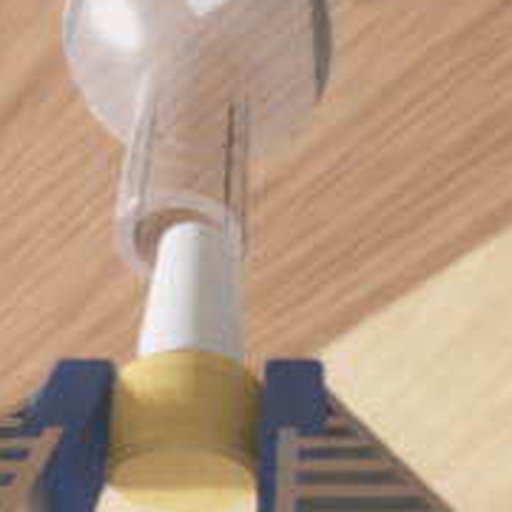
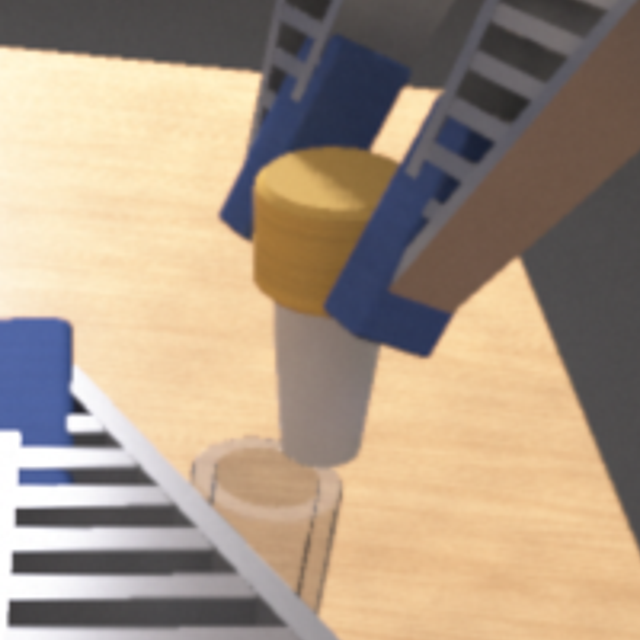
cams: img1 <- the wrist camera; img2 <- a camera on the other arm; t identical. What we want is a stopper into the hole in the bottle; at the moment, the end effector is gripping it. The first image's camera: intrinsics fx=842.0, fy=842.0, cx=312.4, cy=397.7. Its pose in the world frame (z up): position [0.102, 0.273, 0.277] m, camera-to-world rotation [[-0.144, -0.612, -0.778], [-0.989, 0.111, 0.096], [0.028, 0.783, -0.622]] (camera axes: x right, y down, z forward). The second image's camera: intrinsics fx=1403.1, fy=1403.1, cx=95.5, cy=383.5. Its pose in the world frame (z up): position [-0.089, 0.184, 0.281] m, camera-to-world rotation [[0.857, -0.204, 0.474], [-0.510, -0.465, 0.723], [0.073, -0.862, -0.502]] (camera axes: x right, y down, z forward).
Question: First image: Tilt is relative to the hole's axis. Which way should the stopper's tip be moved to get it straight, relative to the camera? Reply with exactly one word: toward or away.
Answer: away
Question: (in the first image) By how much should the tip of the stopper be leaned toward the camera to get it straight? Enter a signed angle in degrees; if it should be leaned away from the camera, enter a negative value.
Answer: -6°
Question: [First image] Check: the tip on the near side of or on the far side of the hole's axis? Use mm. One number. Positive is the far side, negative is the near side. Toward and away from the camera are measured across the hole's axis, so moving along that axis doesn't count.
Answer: -5.5
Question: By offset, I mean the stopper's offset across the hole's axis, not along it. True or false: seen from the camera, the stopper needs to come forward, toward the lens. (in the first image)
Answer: False
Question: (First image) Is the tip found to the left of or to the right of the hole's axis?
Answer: right
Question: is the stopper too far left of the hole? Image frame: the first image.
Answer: no
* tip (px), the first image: (198, 248)
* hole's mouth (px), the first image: (180, 244)
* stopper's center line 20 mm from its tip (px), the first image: (191, 360)
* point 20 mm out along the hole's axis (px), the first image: (170, 339)
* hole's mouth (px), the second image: (267, 476)
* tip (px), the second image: (320, 444)
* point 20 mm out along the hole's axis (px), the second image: (288, 347)
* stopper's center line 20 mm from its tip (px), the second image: (329, 312)
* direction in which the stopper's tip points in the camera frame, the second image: [0.03, 0.84, 0.54]
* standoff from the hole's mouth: 6.6 mm
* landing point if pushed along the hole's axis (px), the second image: (312, 486)
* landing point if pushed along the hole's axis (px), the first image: (200, 218)
